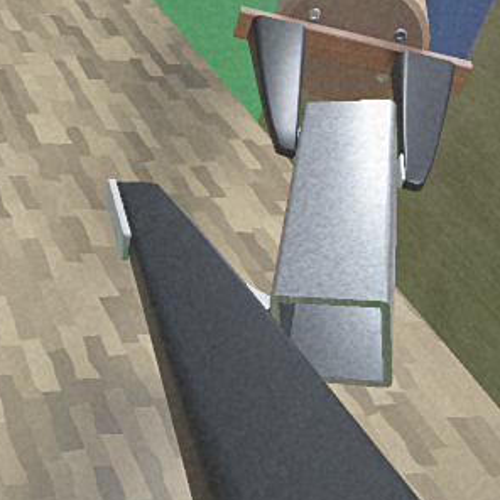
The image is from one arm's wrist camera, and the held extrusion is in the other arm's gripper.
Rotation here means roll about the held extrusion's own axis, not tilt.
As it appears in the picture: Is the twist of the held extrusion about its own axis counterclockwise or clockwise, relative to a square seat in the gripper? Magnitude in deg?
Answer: 21.1 degrees counterclockwise
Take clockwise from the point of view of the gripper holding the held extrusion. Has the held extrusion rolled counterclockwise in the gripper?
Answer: No
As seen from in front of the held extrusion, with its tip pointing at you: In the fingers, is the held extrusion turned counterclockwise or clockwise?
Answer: Counterclockwise
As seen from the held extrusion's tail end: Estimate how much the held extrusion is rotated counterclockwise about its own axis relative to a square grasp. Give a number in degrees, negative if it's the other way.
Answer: -21.1
